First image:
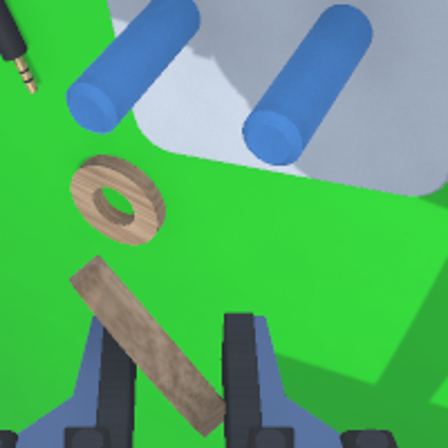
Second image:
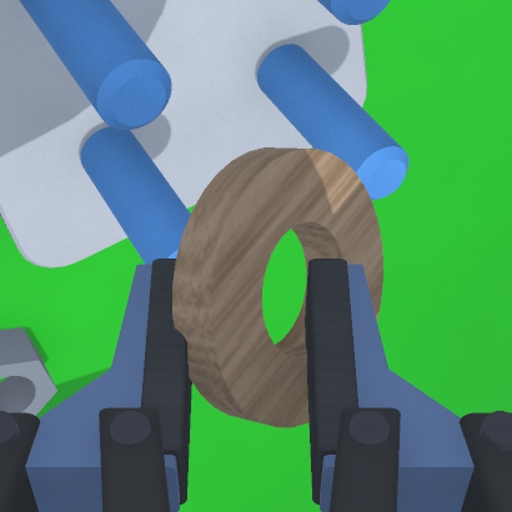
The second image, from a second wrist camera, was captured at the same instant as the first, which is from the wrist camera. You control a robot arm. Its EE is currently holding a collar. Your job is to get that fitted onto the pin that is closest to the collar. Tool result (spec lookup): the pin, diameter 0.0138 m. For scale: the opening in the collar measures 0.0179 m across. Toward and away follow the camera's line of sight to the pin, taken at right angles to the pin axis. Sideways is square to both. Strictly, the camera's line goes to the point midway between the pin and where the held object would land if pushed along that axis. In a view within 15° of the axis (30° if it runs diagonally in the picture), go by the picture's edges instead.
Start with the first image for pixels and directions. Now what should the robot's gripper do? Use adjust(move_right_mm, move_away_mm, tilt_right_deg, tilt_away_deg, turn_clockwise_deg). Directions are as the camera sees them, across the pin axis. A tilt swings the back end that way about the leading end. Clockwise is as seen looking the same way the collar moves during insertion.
adjust(-3.7, -1.9, 16, -32, 0)
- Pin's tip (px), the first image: [268, 144]
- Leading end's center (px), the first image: [166, 333]
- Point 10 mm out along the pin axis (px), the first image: [248, 173]
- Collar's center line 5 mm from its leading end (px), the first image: [145, 351]
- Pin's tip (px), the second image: [139, 101]
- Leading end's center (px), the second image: [266, 284]
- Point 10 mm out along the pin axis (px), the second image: [163, 133]
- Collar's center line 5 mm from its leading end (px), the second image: [295, 288]
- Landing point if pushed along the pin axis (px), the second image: [122, 90]
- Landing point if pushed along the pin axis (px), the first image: [279, 160]

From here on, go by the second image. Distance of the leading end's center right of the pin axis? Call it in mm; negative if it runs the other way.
-1.2

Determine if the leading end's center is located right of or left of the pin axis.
Left

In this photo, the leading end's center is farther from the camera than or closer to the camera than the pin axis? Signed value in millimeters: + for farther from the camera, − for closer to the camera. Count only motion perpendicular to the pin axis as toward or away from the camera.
-4.0

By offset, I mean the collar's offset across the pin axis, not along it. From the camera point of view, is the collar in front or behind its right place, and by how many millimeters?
In front, 4.0 mm
